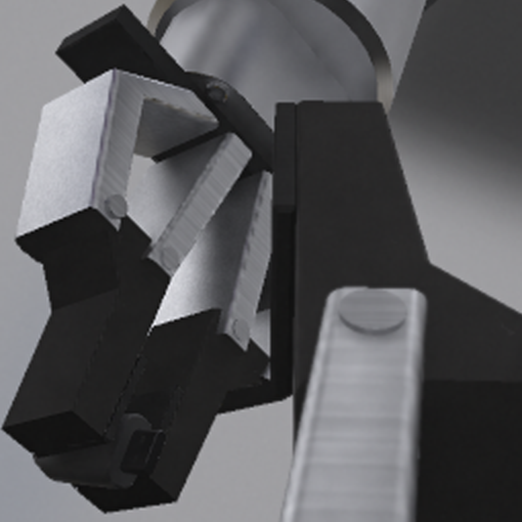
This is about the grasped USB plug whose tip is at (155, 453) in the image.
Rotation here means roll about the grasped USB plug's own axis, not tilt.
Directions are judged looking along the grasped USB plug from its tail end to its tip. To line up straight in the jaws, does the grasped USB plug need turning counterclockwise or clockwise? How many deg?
counterclockwise, 10°
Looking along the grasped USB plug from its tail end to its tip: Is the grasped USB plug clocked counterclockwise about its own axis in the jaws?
no
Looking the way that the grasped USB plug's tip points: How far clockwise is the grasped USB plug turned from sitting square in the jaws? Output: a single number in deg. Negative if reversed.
10
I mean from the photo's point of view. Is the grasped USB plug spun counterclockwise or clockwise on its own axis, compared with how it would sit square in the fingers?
counterclockwise
